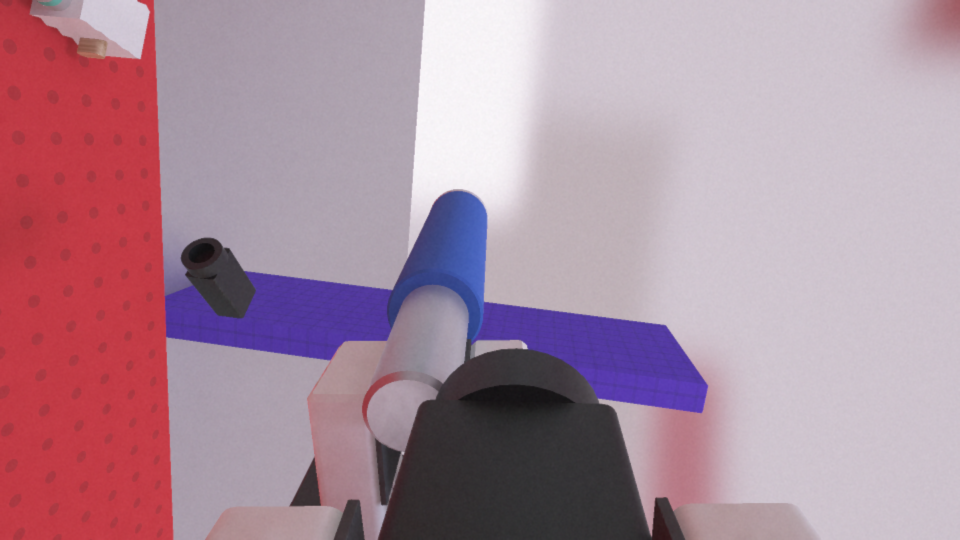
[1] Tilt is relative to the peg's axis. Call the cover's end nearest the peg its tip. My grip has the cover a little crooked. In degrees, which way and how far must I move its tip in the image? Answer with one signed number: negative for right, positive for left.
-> 3°
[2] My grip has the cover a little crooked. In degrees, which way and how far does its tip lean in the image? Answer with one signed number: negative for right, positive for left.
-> -3°
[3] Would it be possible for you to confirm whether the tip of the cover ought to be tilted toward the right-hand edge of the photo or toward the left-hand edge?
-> It ought to be tilted toward the left-hand edge.
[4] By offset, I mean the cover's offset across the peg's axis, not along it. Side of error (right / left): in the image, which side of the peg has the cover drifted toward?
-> Right
